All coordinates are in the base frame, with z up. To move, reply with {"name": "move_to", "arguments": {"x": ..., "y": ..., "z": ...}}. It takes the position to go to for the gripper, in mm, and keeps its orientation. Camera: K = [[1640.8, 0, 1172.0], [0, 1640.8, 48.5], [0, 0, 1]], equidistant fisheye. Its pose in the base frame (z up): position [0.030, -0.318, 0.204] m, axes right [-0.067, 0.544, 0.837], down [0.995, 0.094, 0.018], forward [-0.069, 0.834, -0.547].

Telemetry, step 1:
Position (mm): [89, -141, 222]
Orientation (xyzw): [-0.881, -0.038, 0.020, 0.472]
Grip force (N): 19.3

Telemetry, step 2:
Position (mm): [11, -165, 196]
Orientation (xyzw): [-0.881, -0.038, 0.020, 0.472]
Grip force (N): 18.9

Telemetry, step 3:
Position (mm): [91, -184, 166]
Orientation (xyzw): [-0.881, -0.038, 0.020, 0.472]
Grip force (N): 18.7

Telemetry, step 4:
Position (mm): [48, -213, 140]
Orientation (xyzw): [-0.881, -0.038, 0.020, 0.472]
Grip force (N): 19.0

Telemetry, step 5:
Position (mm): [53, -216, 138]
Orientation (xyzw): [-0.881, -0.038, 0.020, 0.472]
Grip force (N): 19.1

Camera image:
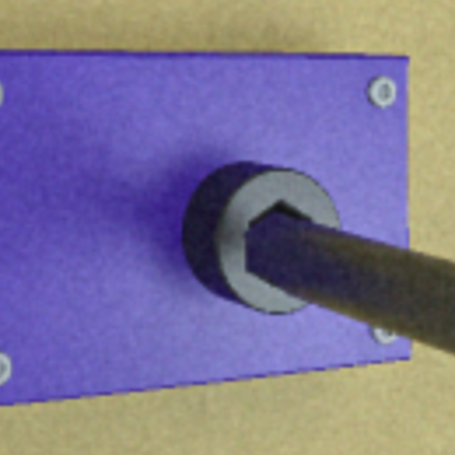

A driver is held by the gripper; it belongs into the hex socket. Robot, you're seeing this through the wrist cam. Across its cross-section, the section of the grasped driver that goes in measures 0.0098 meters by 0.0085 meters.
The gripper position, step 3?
[91, -184, 166]

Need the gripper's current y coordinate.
-216
